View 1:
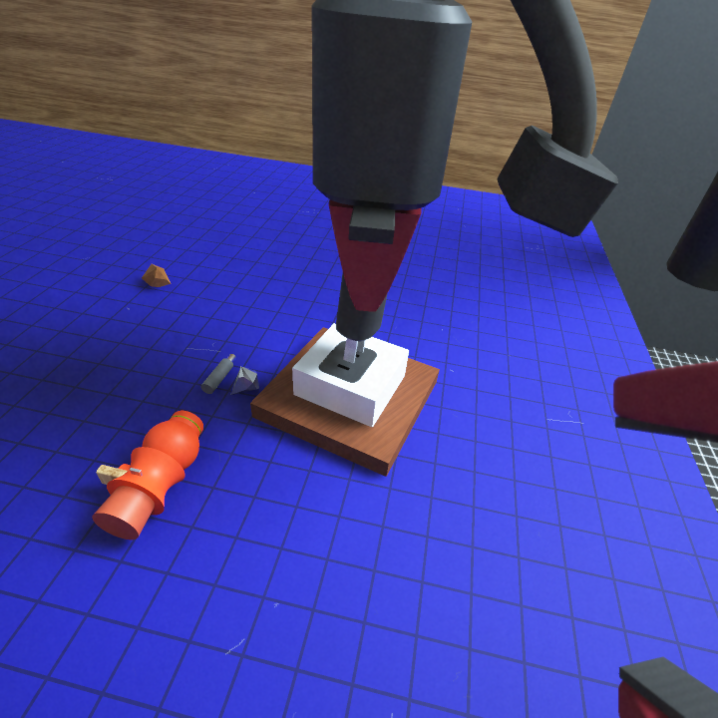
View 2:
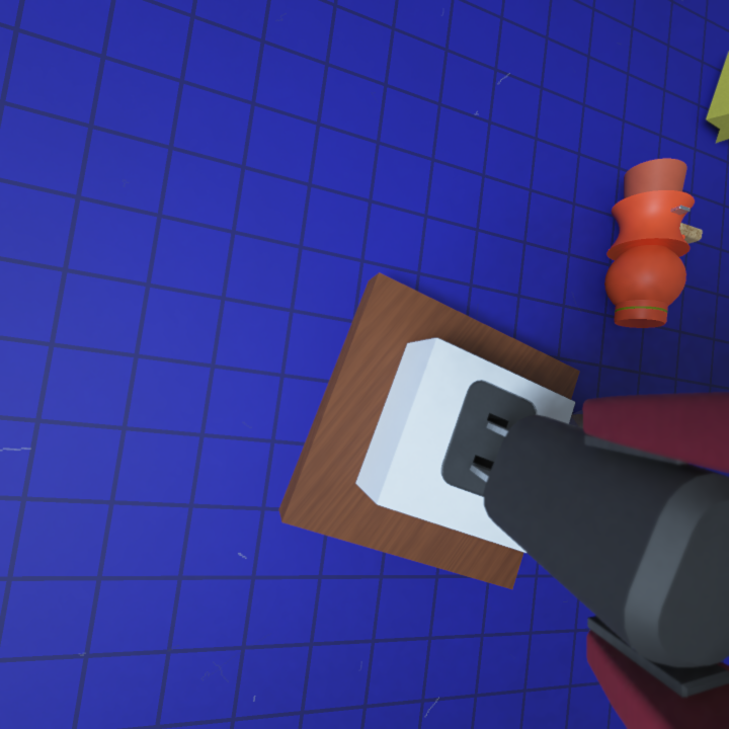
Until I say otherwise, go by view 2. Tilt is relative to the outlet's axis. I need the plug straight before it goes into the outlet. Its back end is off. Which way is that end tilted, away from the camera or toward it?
Toward the camera.
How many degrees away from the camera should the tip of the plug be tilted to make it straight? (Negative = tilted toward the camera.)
-2°
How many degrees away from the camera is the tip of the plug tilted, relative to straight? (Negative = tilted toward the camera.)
2°
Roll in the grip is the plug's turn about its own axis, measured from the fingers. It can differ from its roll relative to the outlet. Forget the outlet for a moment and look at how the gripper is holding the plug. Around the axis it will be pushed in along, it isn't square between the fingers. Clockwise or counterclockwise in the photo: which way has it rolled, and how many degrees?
clockwise, 21 degrees
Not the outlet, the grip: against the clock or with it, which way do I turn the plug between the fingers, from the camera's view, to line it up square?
against
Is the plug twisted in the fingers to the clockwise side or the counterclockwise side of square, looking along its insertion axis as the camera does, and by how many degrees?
the clockwise side, 21 degrees
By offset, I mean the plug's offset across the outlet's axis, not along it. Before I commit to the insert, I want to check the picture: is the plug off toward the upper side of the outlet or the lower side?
It's off toward the lower side in the picture.
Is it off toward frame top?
No
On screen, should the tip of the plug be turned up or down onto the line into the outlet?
down
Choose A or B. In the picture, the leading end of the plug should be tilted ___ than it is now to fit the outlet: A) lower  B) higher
A
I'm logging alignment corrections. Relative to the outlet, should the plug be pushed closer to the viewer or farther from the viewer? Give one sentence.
It should be pushed farther from the viewer.
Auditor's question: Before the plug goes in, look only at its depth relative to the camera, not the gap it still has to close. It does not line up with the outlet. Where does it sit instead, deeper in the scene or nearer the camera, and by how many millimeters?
Nearer the camera, 2.0 mm
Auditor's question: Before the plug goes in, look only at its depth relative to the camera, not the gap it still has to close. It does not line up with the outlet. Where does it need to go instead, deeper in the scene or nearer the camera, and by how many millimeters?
Deeper in the scene, 2.0 mm
